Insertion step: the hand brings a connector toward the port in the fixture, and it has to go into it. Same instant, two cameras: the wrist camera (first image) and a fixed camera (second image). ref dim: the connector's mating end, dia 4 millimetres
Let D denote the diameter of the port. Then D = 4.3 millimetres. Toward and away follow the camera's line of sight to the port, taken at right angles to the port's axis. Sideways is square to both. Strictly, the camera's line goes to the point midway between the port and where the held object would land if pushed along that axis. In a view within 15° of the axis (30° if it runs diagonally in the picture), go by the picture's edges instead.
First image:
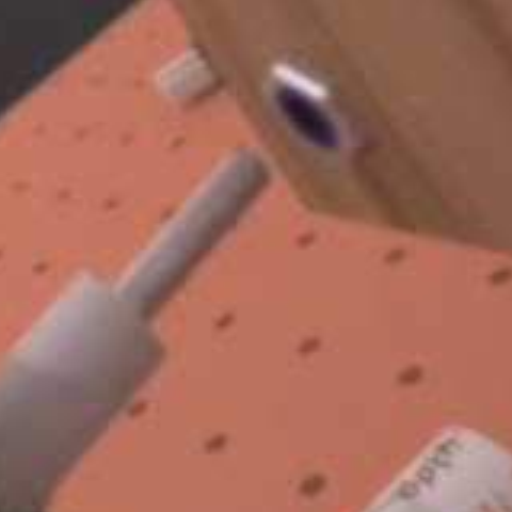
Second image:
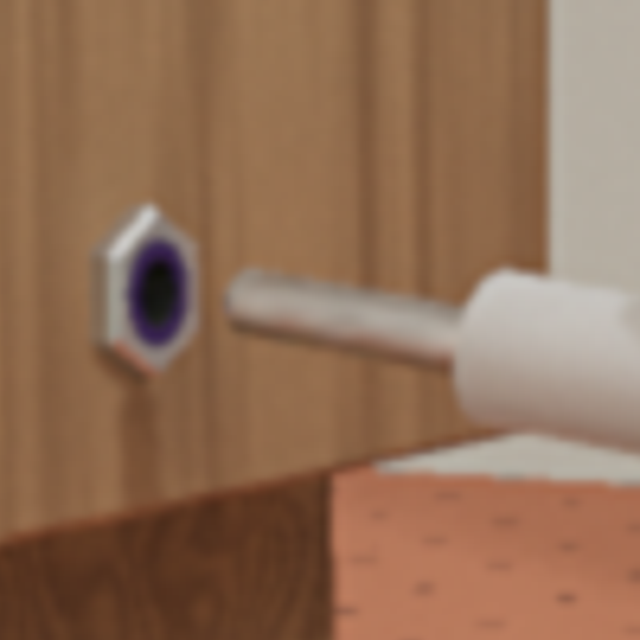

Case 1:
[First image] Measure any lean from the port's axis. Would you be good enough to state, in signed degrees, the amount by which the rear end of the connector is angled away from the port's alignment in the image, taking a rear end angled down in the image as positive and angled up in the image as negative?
+6.2°

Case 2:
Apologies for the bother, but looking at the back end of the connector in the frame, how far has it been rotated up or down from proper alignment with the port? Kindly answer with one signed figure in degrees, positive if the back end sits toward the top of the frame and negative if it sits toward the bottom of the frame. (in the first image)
-6.2°

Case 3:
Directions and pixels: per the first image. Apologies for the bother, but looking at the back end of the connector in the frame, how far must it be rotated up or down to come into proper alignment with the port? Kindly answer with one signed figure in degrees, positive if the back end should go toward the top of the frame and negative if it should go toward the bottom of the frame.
+6.2°
